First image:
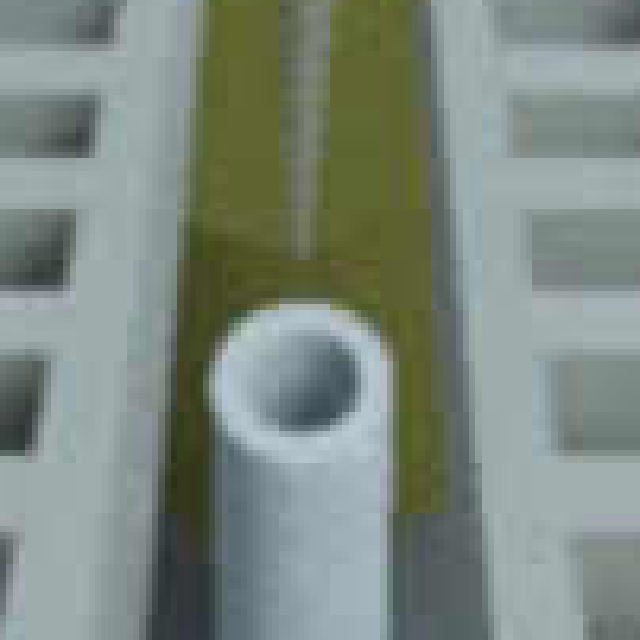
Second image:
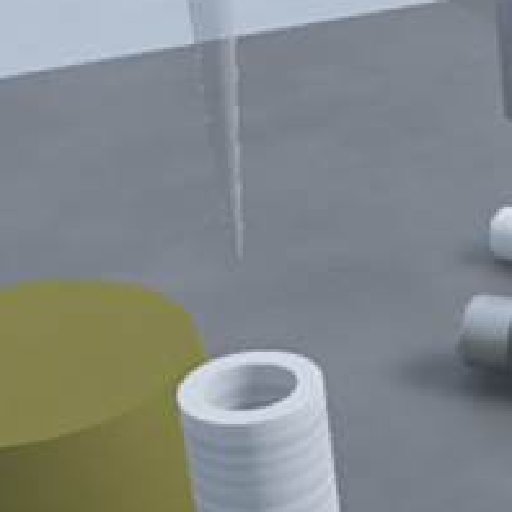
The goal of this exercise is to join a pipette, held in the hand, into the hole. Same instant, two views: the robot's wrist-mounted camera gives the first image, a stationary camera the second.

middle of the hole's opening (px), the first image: (302, 378)
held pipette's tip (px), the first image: (298, 246)
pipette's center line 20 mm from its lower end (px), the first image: (302, 96)
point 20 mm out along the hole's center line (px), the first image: (302, 234)
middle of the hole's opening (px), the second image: (250, 386)
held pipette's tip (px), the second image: (235, 253)
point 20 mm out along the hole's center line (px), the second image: (230, 250)
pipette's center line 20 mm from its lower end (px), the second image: (221, 107)
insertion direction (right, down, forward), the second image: [0.08, 0.88, 0.47]
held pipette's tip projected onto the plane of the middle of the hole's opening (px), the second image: (255, 392)
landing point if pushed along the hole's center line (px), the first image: (298, 393)

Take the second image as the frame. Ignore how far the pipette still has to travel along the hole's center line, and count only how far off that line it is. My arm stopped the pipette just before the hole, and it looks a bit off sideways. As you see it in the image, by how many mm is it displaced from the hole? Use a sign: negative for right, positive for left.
-1 mm

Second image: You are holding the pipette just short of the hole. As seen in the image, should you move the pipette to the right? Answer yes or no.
No

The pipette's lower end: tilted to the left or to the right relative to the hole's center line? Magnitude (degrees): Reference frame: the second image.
2° left

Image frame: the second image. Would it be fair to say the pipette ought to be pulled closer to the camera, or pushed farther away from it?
pushed
